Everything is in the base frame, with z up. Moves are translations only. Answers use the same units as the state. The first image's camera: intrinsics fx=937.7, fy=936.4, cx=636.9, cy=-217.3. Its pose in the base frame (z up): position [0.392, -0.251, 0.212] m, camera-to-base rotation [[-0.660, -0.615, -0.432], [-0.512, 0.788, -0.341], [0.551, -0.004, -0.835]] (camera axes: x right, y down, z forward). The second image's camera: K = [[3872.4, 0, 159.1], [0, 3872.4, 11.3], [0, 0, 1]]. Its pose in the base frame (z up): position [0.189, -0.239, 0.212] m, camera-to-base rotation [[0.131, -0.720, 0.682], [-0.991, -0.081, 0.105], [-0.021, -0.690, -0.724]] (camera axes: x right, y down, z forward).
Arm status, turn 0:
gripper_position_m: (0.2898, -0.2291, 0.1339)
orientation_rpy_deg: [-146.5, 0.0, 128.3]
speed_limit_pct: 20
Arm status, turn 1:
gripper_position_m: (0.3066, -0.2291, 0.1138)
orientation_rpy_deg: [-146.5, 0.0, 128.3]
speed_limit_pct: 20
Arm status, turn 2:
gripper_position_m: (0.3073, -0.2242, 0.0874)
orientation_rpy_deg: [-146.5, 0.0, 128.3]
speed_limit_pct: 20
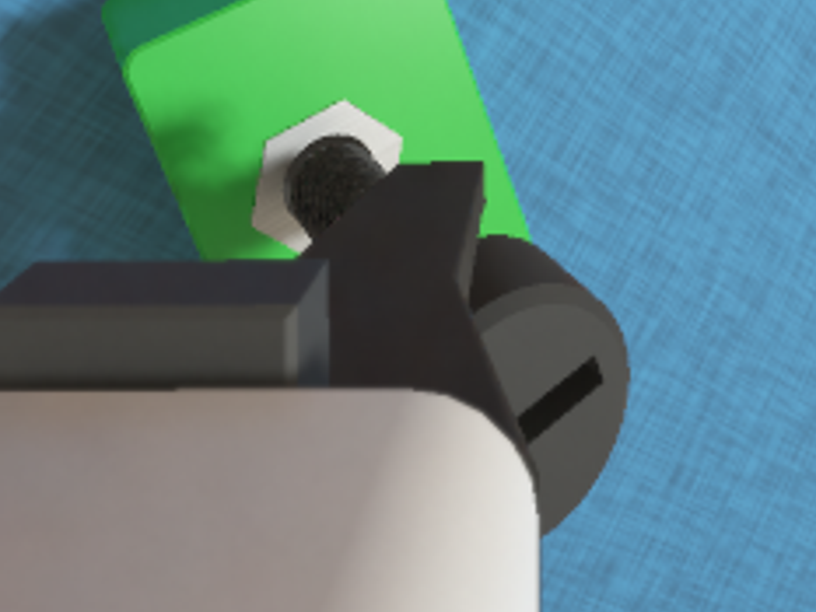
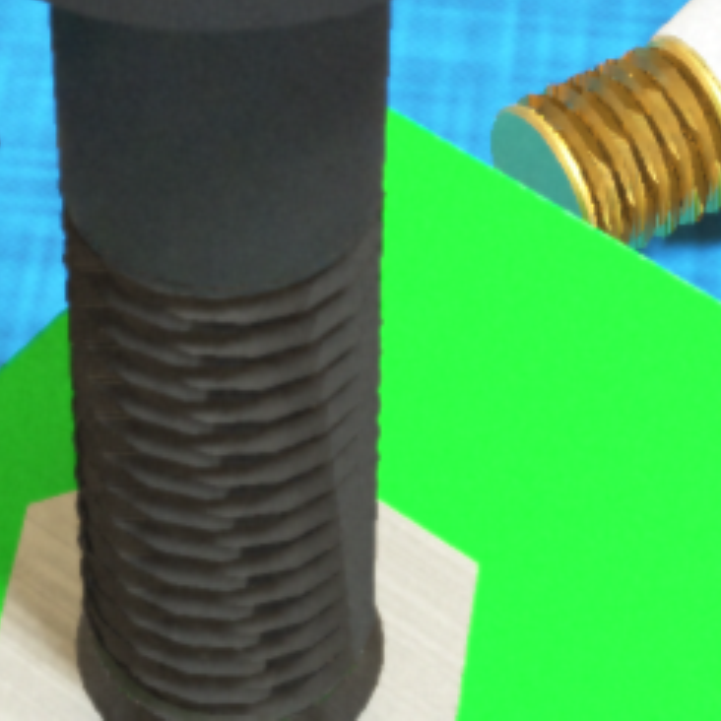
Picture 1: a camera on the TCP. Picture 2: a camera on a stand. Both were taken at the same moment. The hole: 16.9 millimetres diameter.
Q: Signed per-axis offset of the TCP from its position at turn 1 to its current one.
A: (0.0007, 0.0049, -0.0264)
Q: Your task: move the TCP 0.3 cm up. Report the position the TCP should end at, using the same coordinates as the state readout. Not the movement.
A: (0.3073, -0.2242, 0.0904)
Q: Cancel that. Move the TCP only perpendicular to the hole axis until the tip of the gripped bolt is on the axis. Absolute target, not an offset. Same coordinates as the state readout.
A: (0.3073, -0.2242, 0.0874)
